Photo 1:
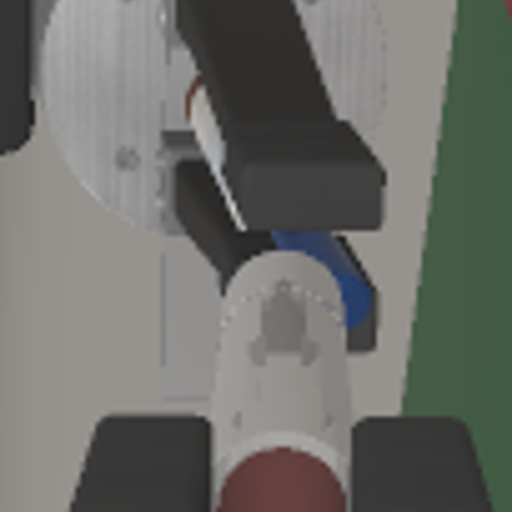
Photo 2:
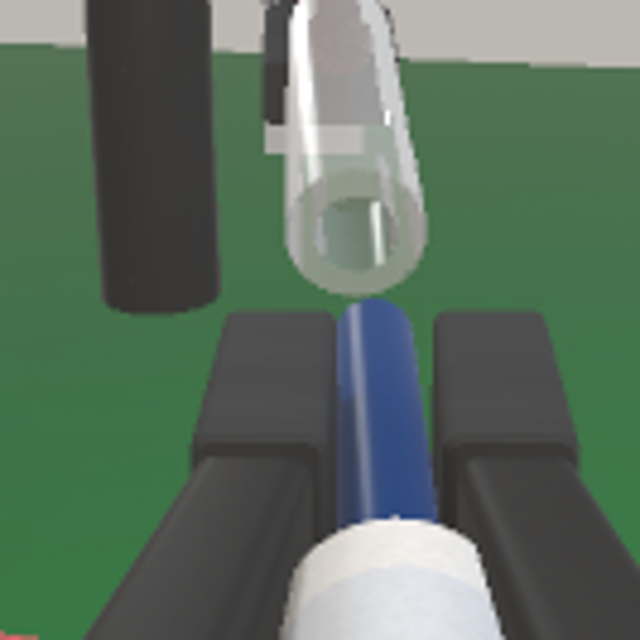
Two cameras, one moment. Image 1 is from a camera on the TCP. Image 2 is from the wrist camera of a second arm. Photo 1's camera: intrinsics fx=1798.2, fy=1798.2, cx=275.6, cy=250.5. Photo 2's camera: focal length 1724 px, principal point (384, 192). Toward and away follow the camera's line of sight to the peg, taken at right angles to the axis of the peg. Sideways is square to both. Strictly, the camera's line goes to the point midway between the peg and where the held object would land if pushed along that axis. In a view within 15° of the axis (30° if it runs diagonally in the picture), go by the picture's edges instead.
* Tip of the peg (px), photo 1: (342, 303)
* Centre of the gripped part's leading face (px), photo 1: (283, 307)
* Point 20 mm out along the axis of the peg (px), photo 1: (372, 355)
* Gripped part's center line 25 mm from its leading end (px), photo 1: (282, 371)
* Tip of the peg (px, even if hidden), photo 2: (373, 334)
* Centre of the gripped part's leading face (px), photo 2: (356, 234)
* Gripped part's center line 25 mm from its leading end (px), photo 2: (348, 140)
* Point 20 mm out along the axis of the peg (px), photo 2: (368, 270)
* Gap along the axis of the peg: 6.3 mm
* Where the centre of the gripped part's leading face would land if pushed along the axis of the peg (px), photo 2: (357, 252)
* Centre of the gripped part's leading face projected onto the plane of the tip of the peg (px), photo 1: (276, 292)
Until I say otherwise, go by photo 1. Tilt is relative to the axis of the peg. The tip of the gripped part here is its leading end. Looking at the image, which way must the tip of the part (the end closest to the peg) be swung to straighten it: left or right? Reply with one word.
left
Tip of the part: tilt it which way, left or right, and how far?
6° to the left
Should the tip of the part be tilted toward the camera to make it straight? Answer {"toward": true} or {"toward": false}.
{"toward": true}
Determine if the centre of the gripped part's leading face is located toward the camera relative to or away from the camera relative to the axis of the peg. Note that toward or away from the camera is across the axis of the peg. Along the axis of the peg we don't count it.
Toward
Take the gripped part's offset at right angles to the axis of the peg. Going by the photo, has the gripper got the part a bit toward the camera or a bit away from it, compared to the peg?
A bit toward the camera, 5.2 mm.
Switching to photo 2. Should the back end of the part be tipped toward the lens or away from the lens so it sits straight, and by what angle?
Away from the lens, 8°
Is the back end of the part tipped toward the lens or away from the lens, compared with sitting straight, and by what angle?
Toward the lens, 8°
